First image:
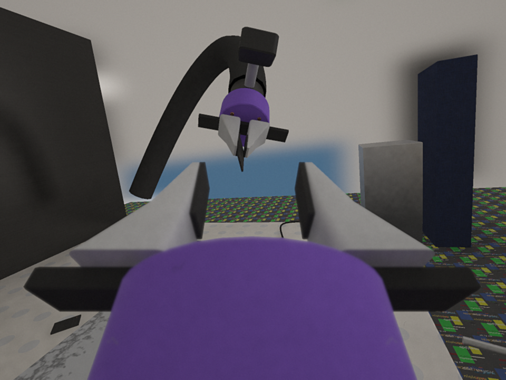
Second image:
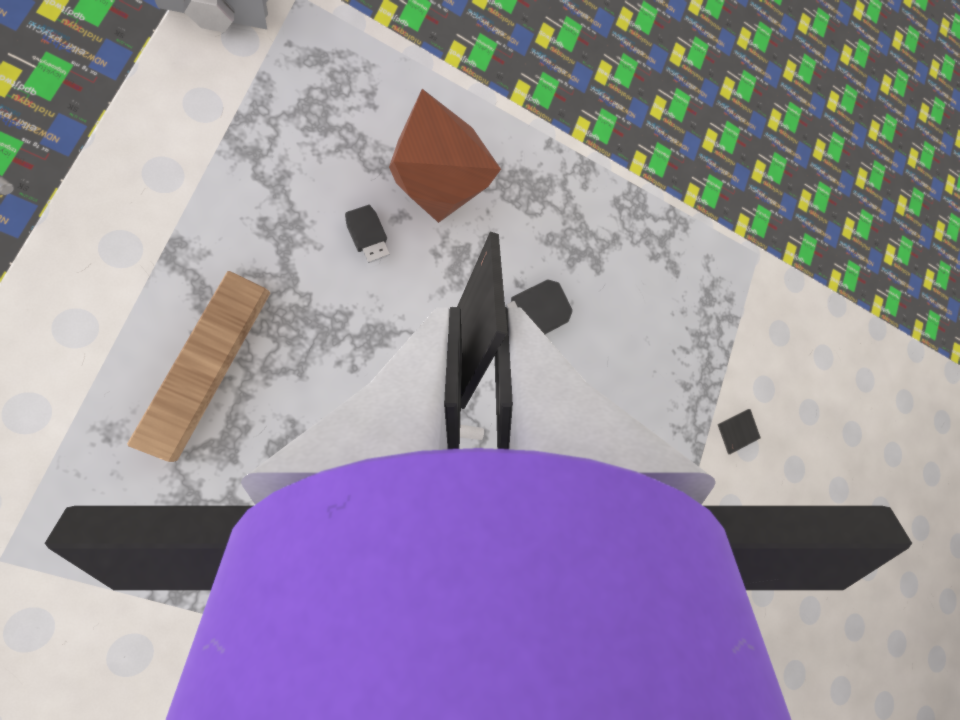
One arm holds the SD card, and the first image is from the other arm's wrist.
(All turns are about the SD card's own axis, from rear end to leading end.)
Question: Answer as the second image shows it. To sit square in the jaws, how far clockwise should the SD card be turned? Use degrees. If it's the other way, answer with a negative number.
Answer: -20
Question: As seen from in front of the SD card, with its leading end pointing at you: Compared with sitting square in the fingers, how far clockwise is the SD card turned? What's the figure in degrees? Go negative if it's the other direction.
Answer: -20
